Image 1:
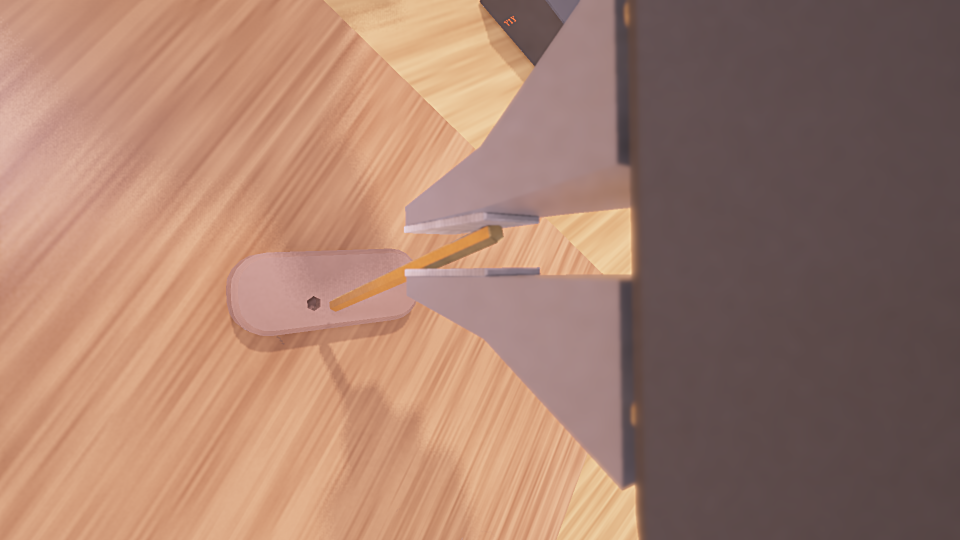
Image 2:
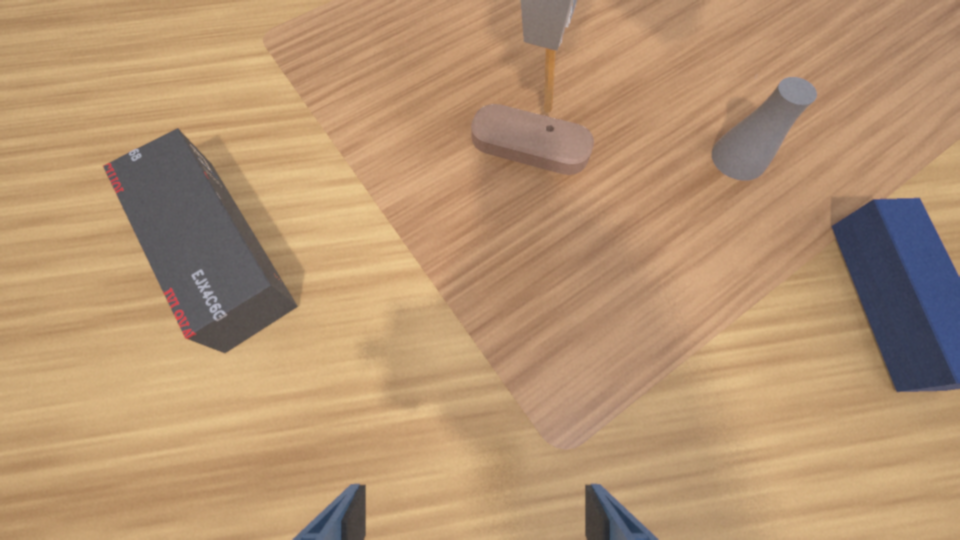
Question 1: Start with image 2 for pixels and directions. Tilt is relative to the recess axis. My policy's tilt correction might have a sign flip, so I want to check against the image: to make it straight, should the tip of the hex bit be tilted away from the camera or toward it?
The tip should be tilted toward the camera.
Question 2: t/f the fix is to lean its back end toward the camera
false
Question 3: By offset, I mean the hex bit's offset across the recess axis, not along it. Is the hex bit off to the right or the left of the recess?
It's off to the left.
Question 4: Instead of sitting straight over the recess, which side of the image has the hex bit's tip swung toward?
Right
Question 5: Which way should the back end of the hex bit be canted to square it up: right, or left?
It should be canted right.
